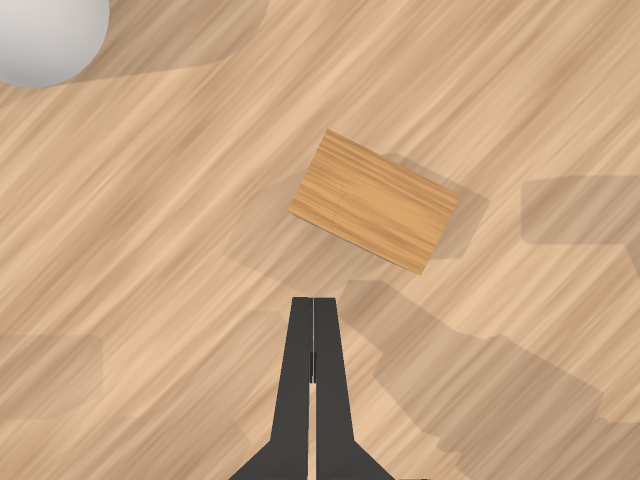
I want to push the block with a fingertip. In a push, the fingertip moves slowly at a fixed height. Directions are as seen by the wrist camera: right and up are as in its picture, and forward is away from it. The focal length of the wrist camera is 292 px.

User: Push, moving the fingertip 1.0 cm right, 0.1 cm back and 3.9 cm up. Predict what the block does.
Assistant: It slides, and turns clockwise by about 20° (seen from above).

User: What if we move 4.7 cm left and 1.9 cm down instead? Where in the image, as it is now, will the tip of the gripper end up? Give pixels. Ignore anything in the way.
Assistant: [189, 365]
